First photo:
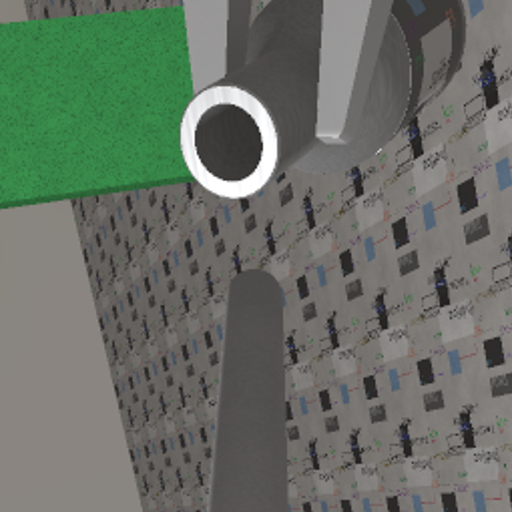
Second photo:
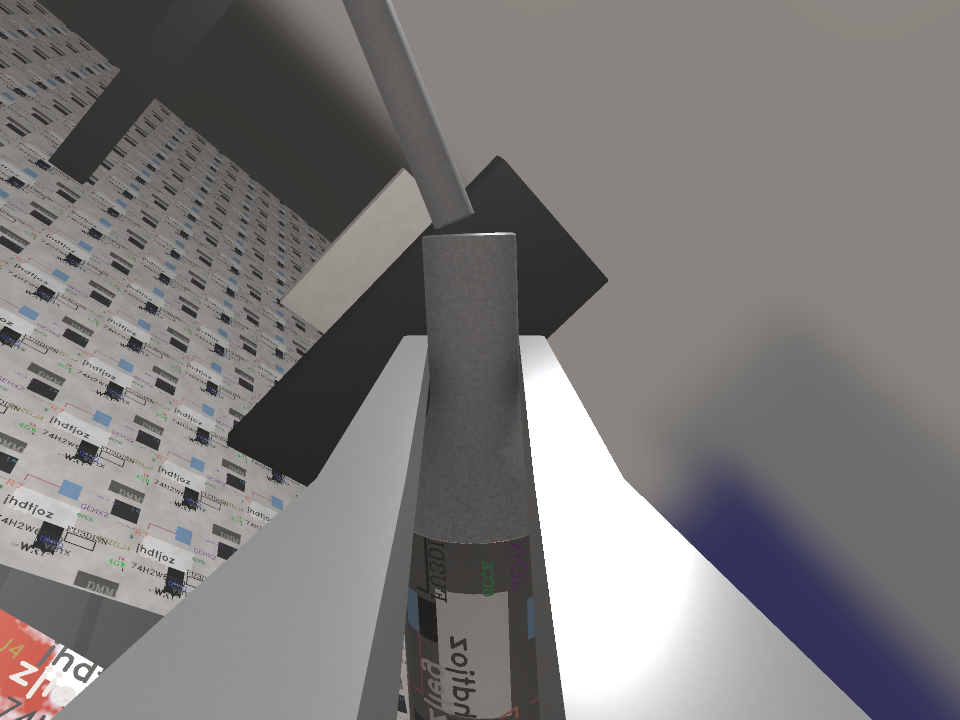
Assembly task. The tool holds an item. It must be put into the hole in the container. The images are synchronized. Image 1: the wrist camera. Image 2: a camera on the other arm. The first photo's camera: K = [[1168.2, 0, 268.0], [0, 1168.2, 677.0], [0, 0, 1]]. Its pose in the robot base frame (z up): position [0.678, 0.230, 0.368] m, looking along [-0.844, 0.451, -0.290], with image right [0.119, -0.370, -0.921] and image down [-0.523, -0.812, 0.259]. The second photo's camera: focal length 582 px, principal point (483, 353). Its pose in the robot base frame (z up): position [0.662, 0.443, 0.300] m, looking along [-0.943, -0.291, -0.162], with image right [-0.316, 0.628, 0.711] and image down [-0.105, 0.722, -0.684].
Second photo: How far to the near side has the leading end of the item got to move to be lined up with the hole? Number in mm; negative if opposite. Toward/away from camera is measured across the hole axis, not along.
+24.4
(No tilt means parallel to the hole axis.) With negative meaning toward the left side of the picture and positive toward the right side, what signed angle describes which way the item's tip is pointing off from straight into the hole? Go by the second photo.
+20°
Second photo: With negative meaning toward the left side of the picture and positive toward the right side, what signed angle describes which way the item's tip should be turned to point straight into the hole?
-20°
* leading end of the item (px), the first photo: (254, 297)
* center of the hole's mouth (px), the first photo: (228, 143)
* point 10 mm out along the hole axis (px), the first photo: (205, 158)
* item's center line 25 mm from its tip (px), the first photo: (252, 349)
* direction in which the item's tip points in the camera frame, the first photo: [0.00, -0.59, 0.81]
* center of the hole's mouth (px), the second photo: (469, 234)
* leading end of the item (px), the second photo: (454, 221)
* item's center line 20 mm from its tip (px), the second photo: (421, 137)
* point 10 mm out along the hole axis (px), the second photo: (466, 180)
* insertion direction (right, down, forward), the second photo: [0.04, 0.98, 0.18]
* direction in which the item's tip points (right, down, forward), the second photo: [0.37, 0.91, 0.17]
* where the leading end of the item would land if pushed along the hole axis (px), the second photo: (455, 237)
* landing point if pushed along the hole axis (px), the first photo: (261, 290)
